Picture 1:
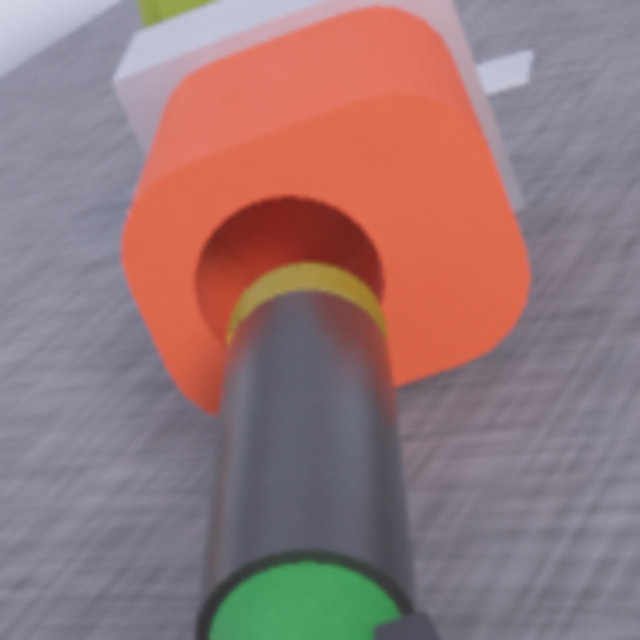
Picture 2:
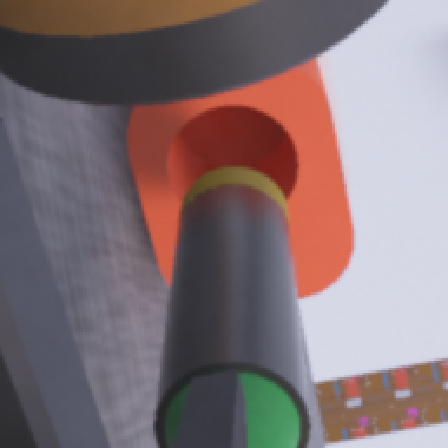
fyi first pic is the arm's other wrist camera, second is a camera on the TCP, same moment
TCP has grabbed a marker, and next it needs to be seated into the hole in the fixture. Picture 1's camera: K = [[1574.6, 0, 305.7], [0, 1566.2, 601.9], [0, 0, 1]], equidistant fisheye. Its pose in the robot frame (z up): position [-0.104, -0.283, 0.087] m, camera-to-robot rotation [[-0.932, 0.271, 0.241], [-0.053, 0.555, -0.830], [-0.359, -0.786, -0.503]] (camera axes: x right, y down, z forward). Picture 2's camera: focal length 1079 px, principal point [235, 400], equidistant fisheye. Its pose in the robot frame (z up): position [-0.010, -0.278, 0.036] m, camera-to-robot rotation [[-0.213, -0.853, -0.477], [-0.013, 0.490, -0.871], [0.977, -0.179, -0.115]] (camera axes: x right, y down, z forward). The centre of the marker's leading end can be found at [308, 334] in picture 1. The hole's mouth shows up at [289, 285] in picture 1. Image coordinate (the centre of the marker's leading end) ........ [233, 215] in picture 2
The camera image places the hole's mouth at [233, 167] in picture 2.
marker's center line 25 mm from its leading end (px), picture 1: [308, 429]
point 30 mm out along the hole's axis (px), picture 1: [286, 383]
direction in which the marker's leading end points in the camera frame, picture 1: [0.00, -0.54, 0.84]
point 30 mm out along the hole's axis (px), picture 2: [232, 232]
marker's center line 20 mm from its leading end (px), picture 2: [233, 266]
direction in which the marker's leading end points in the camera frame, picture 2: [0.00, -0.54, 0.84]
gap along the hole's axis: 17.4 mm
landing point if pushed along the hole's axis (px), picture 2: [234, 179]
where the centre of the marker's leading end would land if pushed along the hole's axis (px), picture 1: [308, 281]
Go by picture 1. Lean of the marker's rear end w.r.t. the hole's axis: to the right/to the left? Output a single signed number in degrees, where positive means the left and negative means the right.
0
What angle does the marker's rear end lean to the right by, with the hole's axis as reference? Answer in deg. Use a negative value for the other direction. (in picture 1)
0
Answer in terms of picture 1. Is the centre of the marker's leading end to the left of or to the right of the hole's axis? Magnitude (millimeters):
right, 2.3 mm
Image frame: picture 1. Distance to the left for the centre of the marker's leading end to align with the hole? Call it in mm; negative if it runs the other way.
2.3
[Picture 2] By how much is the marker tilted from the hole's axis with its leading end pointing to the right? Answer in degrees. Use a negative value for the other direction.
0
